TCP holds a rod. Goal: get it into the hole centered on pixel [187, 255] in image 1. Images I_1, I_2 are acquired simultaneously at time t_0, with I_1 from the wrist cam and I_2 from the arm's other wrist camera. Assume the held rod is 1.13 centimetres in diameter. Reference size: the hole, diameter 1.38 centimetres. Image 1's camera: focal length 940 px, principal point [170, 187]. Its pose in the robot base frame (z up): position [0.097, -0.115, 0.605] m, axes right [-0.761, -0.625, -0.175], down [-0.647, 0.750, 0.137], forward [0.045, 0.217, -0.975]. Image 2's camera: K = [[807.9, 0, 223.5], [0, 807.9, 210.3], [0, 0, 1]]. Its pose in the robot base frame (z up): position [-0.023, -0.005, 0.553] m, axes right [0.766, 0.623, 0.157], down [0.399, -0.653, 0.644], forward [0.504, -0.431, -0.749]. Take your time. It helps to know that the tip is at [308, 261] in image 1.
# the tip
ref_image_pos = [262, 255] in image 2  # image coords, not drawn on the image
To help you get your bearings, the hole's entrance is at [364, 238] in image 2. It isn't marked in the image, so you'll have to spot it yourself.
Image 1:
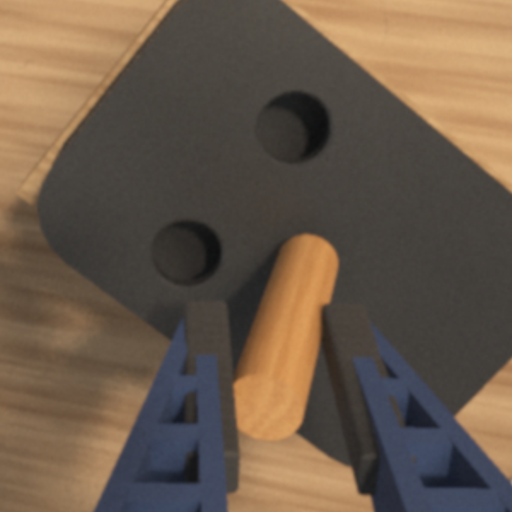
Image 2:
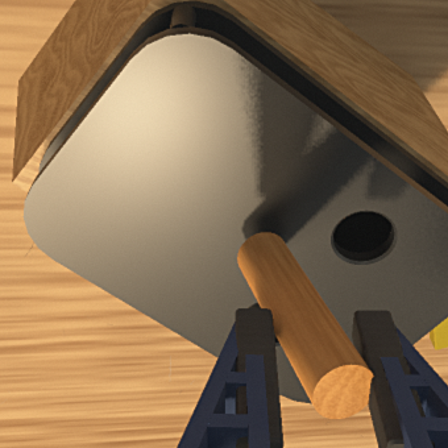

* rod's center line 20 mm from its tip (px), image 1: [292, 312]
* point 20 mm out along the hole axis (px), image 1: [188, 293]
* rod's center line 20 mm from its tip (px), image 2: [290, 303]
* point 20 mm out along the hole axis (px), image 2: [377, 294]
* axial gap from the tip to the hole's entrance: 6 mm
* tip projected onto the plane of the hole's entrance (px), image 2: [261, 240]
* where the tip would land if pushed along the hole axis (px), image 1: [304, 251]
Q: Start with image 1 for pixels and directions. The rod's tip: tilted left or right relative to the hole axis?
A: right
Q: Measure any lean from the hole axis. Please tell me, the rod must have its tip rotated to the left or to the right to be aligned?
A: To the left.
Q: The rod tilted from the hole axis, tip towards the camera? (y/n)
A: yes
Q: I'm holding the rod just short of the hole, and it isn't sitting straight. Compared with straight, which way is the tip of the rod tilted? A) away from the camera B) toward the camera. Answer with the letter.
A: B
